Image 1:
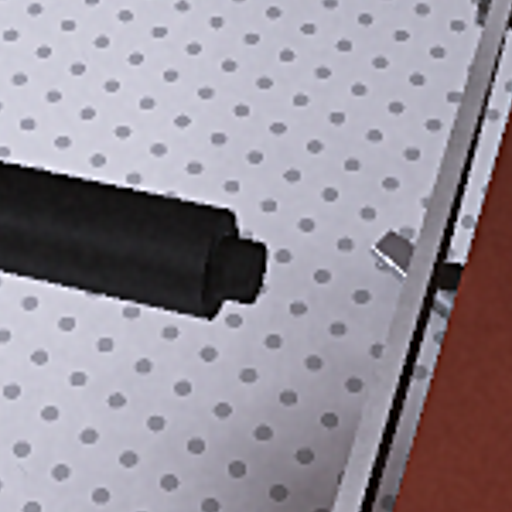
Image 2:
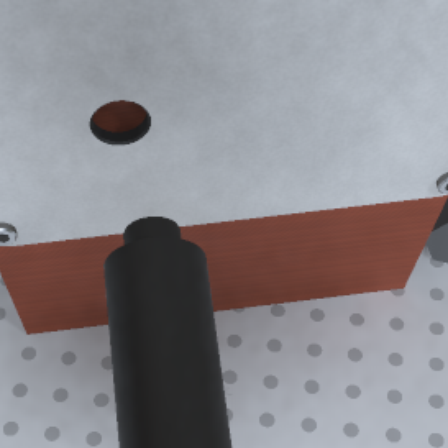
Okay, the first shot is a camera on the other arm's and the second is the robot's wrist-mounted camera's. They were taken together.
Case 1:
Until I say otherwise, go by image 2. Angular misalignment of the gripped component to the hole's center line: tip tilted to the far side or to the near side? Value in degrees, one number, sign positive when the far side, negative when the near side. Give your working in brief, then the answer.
Tip at [151, 231]
30 mm back along its center line: [171, 407]
If it were straight, that would be at [175, 401]
The difference has a component of 5.8 px to the far side
At about 2.62 px/mm, that's 5.8 / 2.62 = 2.2 mm
Its tail end leans asin(2.2 / 30) = 4° that way, so its tip points to the near side
So: -4
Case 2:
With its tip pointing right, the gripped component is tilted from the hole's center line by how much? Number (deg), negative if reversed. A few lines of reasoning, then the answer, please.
Tip at [151, 231]
30 mm back along its center line: [171, 407]
If it were straight, that would be at [175, 401]
The difference has a component of 5.1 px left
At about 6.82 px/mm, that's 5.1 / 6.82 = 0.7 mm
Its tail end leans asin(0.7 / 30) = 1° that way, so its tip points right
So: 1
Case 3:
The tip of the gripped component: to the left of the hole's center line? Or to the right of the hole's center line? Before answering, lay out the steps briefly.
Tip at [151, 231], hole at [120, 123]
Gap along the axis ≈ 23.1 mm
Pushed straight in, it lands at [136, 120]
Its miss has a component of 15.8 px right
Scale that way ≈ 5.79 px/mm
Offset = 15.8 / 5.79 = 2.7 mm
So: Right
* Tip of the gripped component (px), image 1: [258, 274]
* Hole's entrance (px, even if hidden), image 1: [412, 298]
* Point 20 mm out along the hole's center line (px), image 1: [283, 266]
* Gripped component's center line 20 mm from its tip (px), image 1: [134, 246]
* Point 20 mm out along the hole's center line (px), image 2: [132, 218]
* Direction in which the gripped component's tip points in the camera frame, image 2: [-0.12, -0.94, 0.32]
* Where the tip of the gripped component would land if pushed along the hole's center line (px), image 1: [408, 312]
